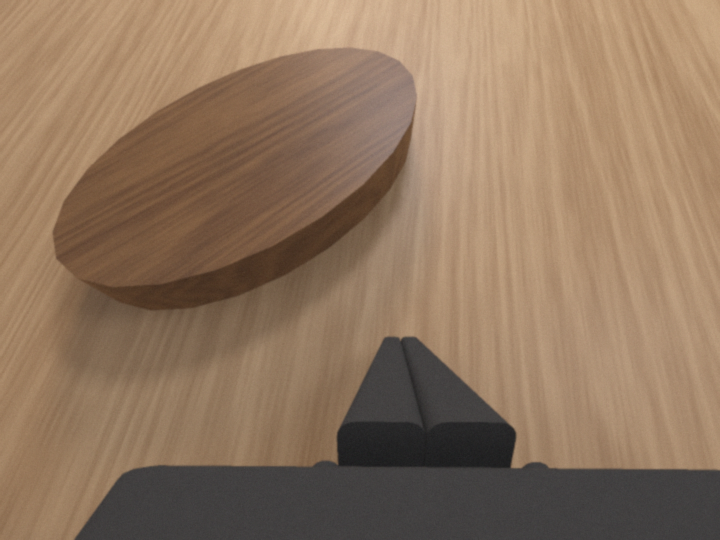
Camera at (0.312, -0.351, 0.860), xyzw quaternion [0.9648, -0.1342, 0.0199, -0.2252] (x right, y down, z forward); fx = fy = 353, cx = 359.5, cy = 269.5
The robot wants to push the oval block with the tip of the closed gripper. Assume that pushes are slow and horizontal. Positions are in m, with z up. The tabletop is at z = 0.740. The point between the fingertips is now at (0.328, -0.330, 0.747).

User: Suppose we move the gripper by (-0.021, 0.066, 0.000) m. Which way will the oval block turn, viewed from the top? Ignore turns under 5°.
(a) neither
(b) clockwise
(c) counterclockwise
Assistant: a

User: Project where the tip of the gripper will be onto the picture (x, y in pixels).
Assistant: (294, 207)

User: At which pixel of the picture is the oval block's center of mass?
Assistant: (261, 165)

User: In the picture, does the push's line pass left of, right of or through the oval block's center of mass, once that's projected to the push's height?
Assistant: Through it

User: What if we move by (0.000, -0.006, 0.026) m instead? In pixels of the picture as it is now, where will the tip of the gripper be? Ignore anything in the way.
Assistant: (416, 358)
